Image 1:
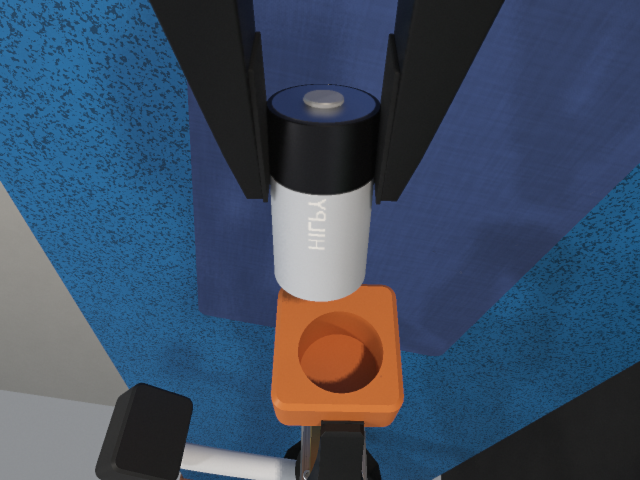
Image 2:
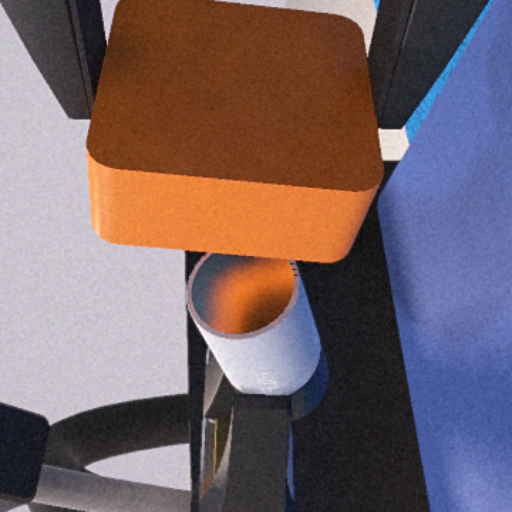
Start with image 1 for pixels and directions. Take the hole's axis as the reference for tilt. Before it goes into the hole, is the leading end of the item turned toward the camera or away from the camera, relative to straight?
toward

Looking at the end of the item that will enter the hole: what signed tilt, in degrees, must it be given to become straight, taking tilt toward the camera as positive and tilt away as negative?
-20°

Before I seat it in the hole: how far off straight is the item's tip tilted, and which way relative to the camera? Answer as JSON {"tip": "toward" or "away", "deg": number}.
{"tip": "toward", "deg": 20}

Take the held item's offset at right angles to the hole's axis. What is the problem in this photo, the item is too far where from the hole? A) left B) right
A

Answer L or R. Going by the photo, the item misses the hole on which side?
L

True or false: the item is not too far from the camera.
False
